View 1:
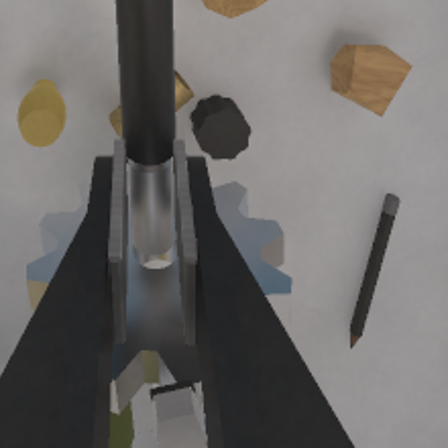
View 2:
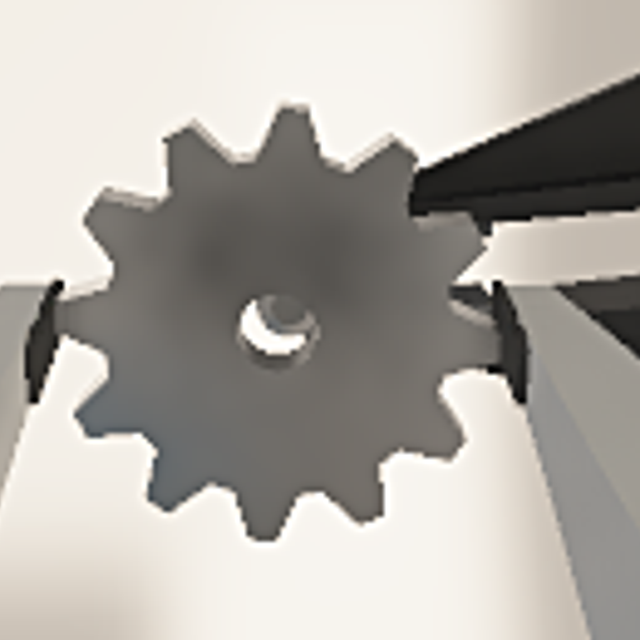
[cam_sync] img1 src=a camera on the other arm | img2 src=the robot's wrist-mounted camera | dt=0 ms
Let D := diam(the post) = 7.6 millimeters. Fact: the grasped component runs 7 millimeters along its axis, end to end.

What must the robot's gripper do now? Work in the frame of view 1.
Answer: Swing the grasped component's tail end 2° to the left and 4° toward the viewer, pivoting on its leading end. Move the grasped component 2 mm toward the viewer. Then push it straight on.
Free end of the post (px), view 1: (153, 246)
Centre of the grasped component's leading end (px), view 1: (155, 249)
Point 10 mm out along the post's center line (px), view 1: (154, 290)
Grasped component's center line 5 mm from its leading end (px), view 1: (157, 269)
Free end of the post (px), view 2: (289, 308)
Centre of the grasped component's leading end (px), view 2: (277, 316)
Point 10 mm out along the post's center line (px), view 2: (295, 325)
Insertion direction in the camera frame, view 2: [-0.07, -0.19, 0.98]
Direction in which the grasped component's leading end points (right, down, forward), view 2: [-0.01, -0.23, 0.97]
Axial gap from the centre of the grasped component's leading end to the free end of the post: 2 mm
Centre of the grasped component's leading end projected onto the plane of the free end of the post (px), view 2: (277, 313)
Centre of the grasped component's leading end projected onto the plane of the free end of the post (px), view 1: (155, 240)
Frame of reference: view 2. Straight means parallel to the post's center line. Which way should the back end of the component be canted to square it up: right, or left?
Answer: It should be canted right.
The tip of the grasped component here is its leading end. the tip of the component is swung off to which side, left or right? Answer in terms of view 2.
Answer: right
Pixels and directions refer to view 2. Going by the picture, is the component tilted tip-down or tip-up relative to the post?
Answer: tip-up
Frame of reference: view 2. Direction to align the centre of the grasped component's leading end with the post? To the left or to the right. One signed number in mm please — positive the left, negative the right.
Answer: -1
